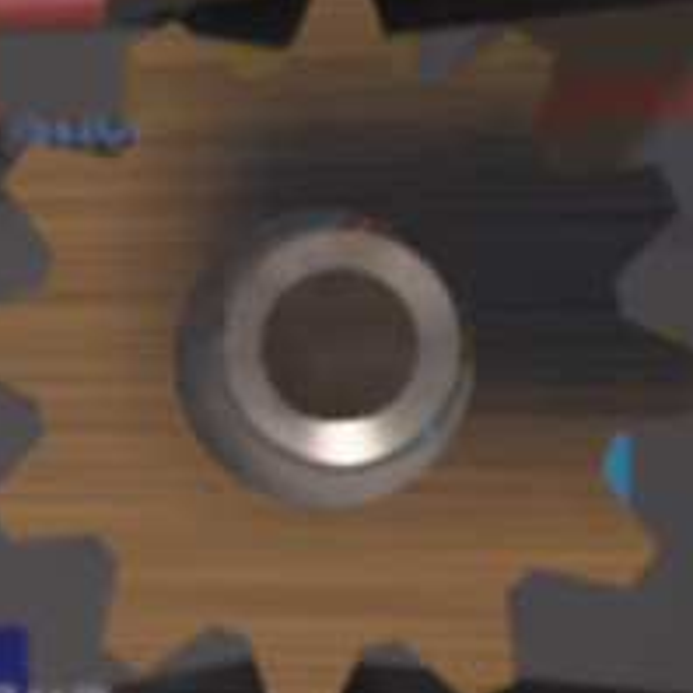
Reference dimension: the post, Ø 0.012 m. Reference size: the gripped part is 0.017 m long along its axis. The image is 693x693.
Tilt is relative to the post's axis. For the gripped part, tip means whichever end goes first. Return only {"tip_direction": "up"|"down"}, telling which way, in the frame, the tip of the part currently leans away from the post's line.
{"tip_direction": "up"}

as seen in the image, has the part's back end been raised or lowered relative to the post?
it's been lowered.
